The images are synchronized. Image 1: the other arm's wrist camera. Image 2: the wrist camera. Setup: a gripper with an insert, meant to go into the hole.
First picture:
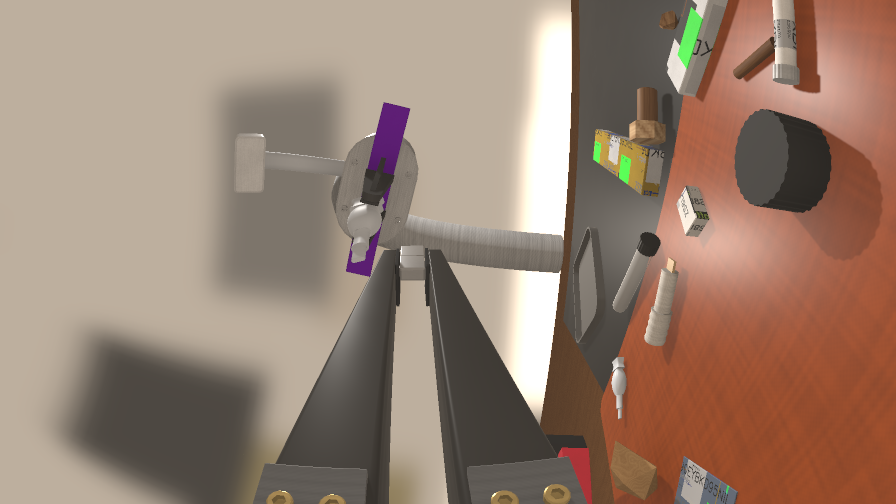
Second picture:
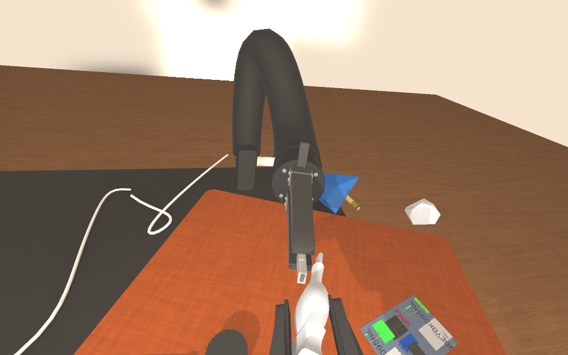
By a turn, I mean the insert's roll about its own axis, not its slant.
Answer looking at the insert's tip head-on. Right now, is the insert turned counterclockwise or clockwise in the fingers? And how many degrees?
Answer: Counterclockwise, 30°

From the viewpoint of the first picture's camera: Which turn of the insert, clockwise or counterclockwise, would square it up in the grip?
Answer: Clockwise

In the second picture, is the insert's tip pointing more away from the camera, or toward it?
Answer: Away

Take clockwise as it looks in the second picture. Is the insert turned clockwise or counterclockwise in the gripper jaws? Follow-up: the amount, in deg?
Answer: Clockwise, 30°

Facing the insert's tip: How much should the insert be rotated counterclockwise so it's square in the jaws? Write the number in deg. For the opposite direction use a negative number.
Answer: -30
